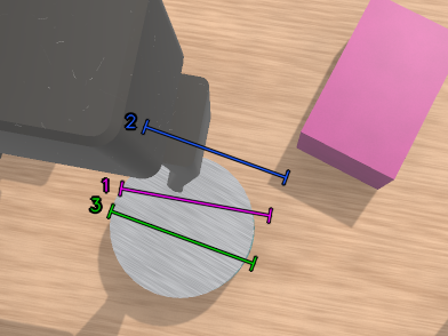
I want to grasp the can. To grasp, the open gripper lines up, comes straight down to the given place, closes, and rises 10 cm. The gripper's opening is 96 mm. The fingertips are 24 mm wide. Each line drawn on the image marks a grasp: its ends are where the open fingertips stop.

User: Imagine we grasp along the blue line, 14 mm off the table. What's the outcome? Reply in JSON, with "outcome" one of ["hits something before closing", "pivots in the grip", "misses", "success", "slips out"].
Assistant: {"outcome": "slips out"}
